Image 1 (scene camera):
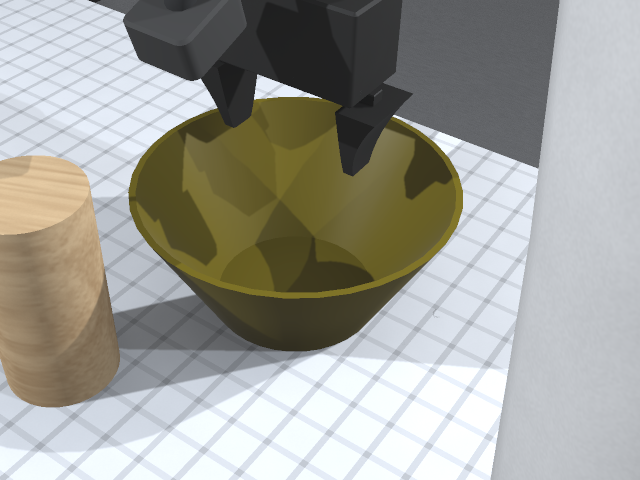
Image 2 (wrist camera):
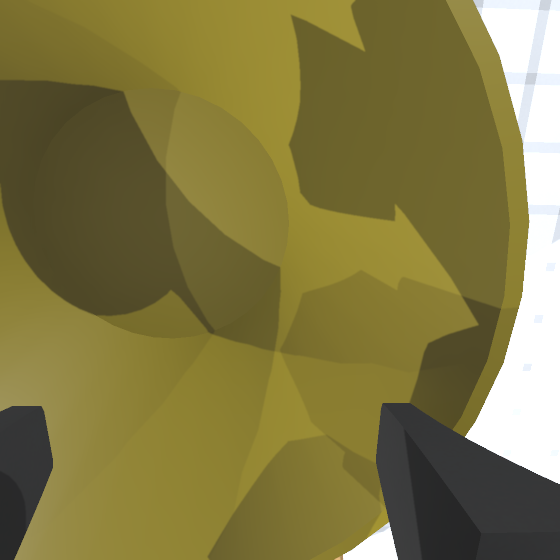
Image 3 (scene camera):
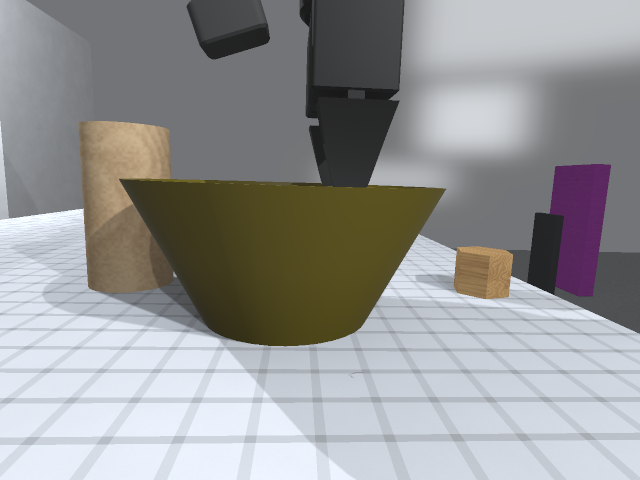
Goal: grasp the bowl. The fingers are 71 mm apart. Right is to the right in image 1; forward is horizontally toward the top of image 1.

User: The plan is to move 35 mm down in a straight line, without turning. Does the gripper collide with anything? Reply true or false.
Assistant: true
